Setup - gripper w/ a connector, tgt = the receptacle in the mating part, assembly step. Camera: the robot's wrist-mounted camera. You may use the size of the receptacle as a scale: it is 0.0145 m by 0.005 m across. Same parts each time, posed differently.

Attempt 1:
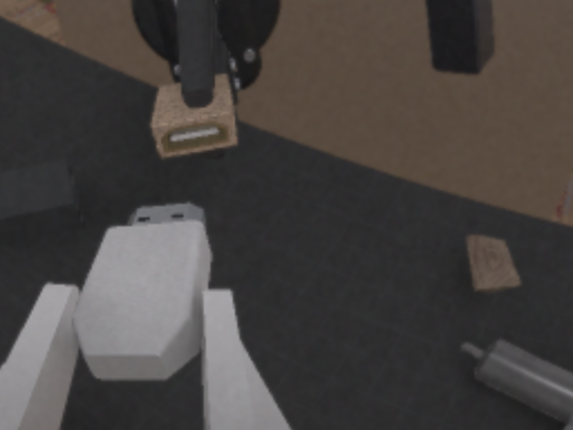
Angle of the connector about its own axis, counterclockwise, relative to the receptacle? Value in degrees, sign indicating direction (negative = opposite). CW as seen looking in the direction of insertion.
-1
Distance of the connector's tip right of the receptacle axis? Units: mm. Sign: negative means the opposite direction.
-4
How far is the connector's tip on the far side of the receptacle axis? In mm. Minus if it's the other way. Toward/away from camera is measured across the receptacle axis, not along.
2
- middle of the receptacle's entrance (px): [194, 136]
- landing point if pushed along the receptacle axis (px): [175, 140]

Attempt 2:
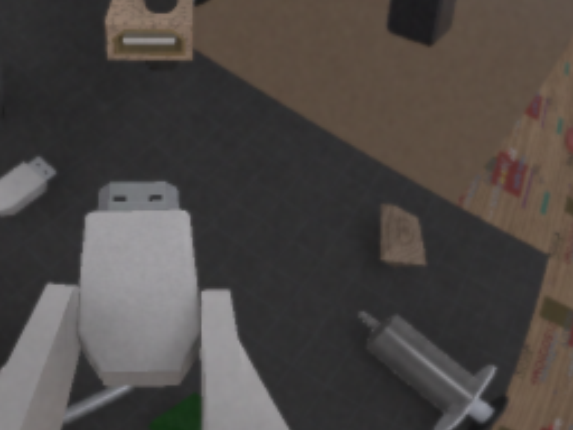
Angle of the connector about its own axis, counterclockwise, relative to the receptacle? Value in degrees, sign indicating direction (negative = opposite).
0
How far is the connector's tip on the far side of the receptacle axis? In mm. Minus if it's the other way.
15
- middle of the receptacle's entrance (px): [148, 42]
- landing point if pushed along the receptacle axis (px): [148, 100]

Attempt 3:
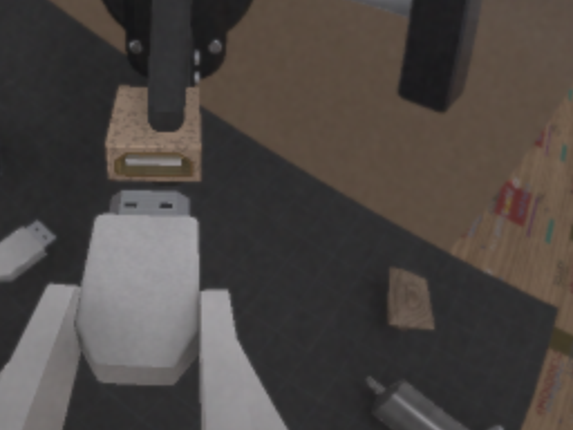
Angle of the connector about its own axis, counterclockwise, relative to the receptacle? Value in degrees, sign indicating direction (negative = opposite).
0
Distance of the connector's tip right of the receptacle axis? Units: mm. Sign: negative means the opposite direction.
0
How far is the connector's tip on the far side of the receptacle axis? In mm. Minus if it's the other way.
0
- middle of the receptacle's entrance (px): [153, 164]
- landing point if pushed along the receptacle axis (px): [153, 164]

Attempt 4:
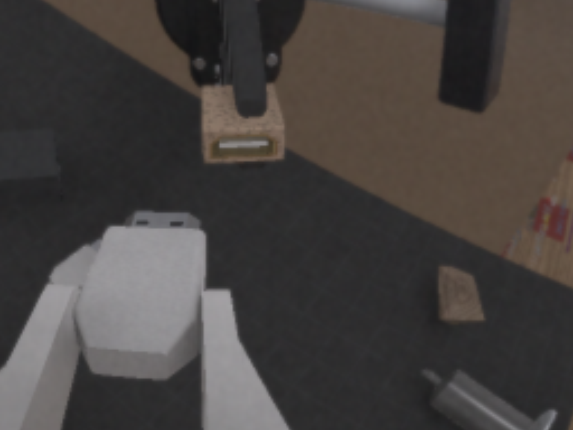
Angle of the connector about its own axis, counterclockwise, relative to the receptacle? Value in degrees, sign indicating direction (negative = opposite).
0
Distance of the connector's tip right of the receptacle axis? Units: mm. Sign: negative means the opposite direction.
-16
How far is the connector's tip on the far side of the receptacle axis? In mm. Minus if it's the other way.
1
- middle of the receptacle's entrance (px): [243, 146]
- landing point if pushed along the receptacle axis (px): [171, 149]

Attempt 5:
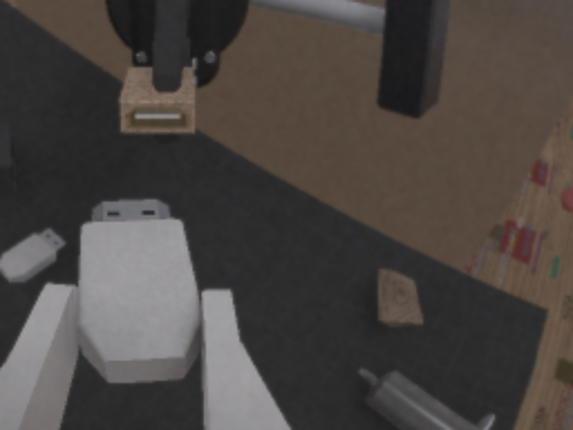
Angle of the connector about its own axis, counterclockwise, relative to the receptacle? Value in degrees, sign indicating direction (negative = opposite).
-1
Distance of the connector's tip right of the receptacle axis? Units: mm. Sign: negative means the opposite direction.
-3
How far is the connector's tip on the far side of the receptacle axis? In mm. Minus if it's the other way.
1
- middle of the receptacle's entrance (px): [157, 117]
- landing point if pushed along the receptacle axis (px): [145, 118]

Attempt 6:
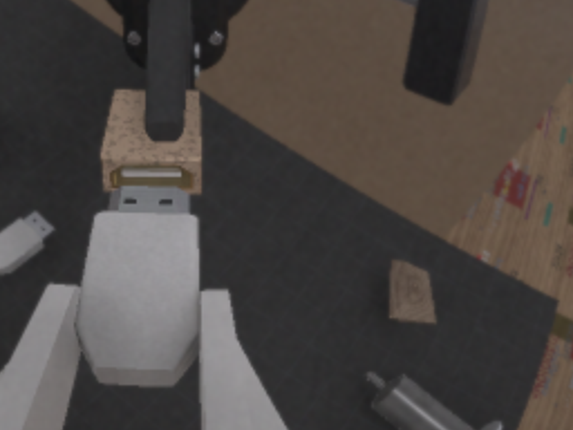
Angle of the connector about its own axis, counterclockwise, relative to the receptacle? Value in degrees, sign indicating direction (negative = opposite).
0
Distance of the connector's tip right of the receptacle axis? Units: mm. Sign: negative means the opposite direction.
0
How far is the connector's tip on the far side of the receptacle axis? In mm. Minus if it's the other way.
0
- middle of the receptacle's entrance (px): [151, 177]
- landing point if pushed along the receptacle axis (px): [151, 177]

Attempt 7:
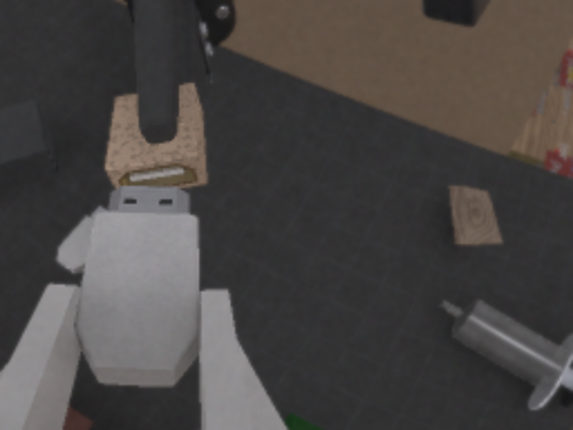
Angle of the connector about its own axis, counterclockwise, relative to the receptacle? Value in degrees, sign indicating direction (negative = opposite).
-14
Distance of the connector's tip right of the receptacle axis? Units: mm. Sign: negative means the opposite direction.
-1
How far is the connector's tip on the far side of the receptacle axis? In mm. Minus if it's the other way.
-5
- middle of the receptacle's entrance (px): [156, 178]
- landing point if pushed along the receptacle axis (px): [151, 160]

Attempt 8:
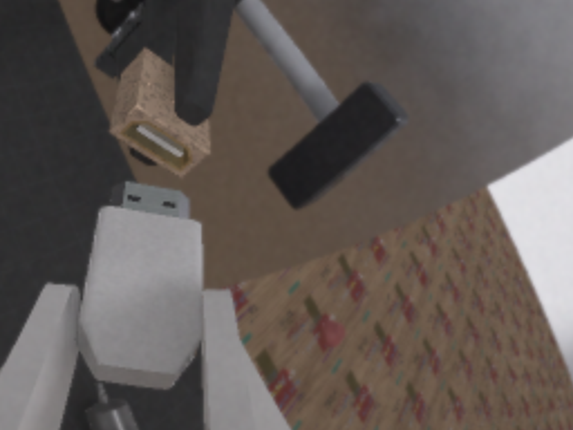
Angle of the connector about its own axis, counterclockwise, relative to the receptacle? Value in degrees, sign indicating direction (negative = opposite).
28
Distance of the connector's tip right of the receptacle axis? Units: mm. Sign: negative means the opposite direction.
-1
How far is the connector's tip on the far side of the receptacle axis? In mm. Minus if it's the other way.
1
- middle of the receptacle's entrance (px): [159, 144]
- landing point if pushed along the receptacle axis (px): [154, 149]
